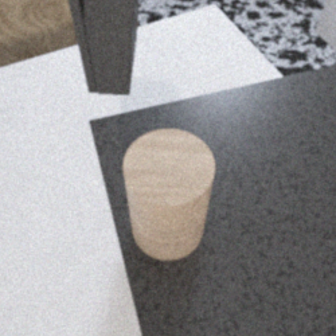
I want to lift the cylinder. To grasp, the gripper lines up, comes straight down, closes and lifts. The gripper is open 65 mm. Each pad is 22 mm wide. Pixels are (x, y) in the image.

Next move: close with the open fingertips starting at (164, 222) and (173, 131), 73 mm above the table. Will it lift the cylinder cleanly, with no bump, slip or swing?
Yes
